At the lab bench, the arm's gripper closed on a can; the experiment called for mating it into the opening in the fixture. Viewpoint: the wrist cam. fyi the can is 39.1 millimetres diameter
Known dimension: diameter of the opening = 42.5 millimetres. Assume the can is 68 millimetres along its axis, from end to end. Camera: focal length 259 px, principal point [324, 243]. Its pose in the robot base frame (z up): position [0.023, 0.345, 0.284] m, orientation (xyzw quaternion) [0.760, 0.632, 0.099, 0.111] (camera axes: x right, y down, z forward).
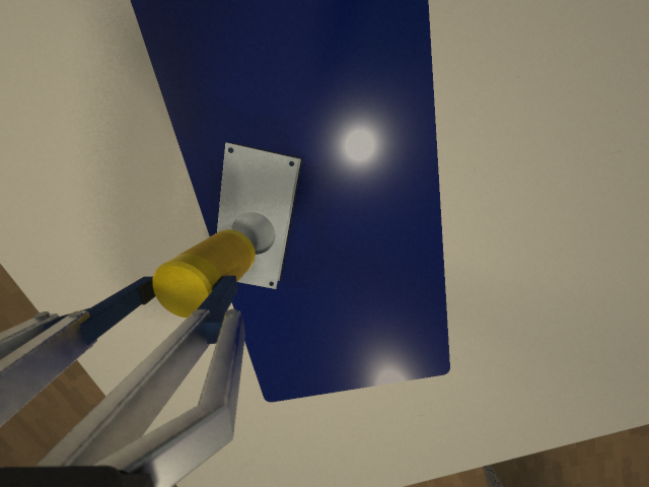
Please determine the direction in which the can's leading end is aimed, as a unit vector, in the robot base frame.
[-0.02, 0.15, -0.99]
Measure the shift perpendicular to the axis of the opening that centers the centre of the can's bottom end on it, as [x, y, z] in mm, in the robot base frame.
[-3.7, 8.2, 0.0]
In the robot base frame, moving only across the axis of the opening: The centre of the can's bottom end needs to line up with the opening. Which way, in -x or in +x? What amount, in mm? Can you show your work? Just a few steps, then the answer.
Move right ≈ 7.4 mm, along [0.18, 0.98, 0.00]
Move down in the image ≈ -5.1 mm, along [0.98, -0.18, 0.00]
x: 7.4 × 0.18 + -5.1 × 0.98 = -3.7 mm
=> 3.7 mm -x
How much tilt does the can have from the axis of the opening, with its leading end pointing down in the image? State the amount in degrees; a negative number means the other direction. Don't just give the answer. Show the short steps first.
Leading end at [233, 251]
50 mm back along its center line: [198, 278]
If it were straight, that would be at [208, 275]
The difference has a component of 3.2 px down in the image
At about 1.42 px/mm, that's 3.2 / 1.42 = 2.3 mm
Its rear end leans asin(2.3 / 50) = 3° that way, so its leading end points up in the image
=> -3
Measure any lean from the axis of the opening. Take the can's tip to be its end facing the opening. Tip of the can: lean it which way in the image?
Left
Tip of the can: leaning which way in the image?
Right
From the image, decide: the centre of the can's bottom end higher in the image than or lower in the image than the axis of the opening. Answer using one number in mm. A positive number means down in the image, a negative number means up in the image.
5.1
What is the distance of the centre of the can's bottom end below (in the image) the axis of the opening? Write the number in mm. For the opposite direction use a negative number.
5.1
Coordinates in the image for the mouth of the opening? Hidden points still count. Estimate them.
[253, 234]
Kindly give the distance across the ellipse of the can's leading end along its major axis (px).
43
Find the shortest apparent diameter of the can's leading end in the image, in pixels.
36
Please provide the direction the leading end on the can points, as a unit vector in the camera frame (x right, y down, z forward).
[0.14, -0.33, 0.93]
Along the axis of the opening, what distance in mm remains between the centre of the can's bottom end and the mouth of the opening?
Can't tell exactly from this far: roughly 24 to 51 mm. A closer look would help.
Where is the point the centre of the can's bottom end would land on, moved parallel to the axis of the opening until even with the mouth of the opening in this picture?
[245, 239]
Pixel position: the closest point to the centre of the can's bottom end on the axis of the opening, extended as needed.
[242, 245]
